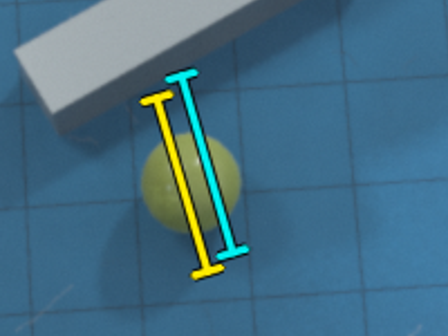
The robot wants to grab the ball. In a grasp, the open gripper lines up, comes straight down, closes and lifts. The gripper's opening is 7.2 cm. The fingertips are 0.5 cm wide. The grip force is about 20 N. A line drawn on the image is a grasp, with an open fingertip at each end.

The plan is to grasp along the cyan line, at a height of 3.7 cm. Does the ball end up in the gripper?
No
